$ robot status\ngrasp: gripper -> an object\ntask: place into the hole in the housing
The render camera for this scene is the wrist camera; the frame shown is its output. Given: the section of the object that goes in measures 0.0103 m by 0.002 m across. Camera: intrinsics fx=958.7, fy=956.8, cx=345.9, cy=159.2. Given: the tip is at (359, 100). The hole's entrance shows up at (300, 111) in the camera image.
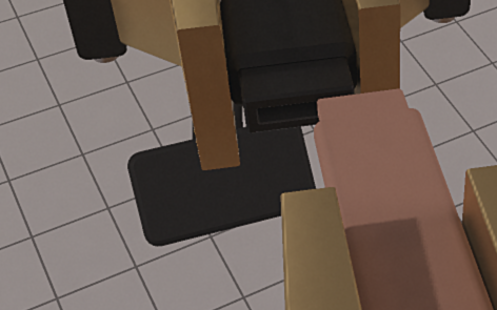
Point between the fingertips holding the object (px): (400, 259)
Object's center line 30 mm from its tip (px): (414, 284)
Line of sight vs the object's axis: 38°
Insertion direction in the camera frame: [-0.16, -0.66, 0.73]
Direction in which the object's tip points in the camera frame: [-0.17, -0.64, 0.75]
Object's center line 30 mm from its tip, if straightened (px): (411, 290)
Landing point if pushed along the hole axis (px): (351, 71)
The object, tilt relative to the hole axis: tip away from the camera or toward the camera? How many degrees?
Away, 1°
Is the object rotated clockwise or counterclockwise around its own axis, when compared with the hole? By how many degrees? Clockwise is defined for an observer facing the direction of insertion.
0°
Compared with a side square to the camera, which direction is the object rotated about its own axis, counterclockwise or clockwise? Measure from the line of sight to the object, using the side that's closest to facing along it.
Clockwise
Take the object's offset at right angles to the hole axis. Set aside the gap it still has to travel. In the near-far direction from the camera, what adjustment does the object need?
Move it farther from the camera.
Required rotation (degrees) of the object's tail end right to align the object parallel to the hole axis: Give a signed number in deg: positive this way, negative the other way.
-1
